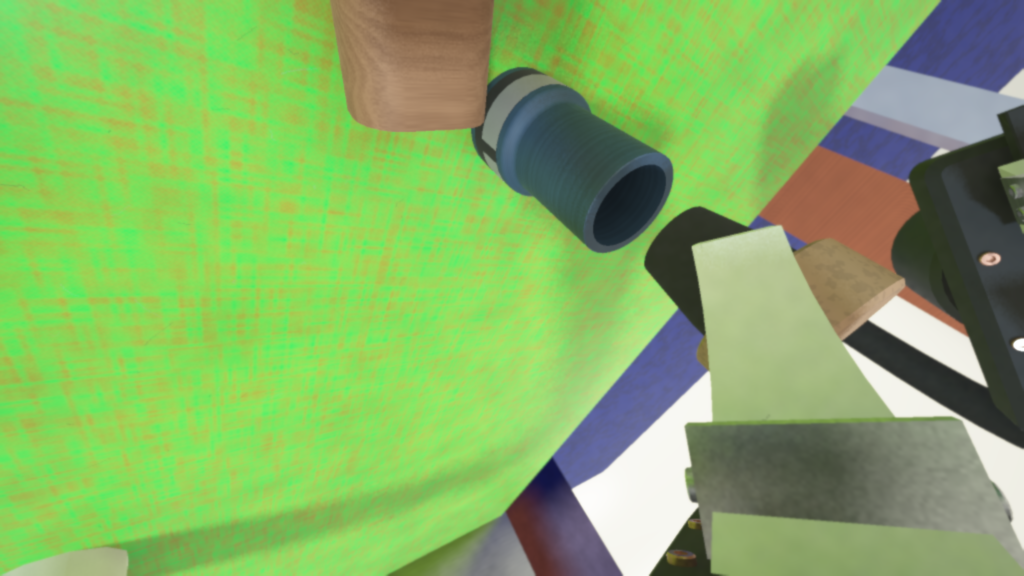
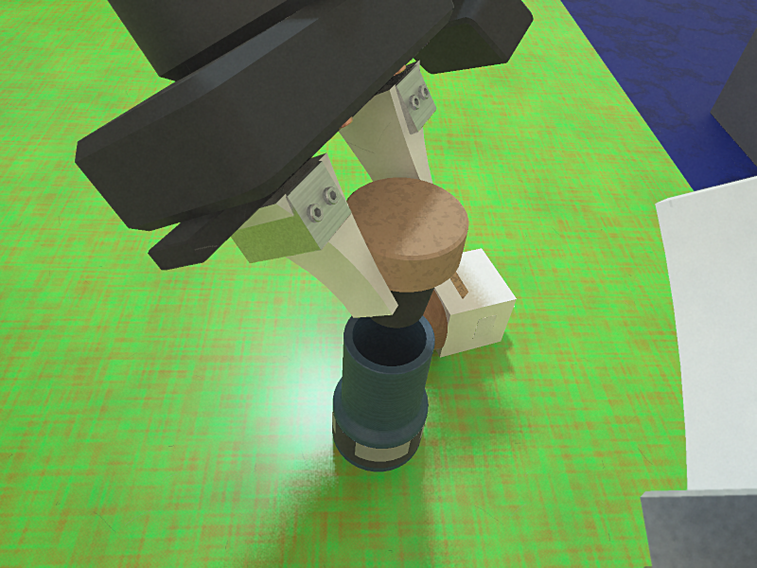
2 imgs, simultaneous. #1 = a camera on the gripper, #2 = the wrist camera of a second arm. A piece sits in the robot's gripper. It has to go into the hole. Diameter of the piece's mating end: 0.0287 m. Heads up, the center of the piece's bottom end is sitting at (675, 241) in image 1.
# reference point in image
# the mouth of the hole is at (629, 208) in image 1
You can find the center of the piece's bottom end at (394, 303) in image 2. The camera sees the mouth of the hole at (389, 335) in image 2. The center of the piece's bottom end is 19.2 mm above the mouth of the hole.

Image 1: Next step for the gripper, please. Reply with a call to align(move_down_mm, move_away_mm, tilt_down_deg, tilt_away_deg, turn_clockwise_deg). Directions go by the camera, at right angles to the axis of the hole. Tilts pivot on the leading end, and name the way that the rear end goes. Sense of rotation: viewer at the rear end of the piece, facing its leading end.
align(0.2, 0.0, 0, 0, 0)

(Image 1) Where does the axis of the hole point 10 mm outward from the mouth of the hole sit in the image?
(652, 224)

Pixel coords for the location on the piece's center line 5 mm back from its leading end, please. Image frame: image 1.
(688, 251)

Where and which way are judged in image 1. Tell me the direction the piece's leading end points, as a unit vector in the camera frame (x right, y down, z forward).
[-0.48, -0.65, 0.59]

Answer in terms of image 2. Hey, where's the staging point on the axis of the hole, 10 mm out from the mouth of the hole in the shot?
(391, 319)

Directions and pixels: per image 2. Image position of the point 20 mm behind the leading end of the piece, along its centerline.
(399, 265)

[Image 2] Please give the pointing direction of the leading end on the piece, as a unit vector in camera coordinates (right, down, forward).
[-0.06, 0.69, 0.72]

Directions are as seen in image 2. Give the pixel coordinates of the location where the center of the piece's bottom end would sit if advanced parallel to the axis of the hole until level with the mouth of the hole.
(390, 335)

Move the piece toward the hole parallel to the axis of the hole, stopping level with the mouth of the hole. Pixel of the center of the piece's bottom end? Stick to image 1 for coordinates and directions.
(630, 207)
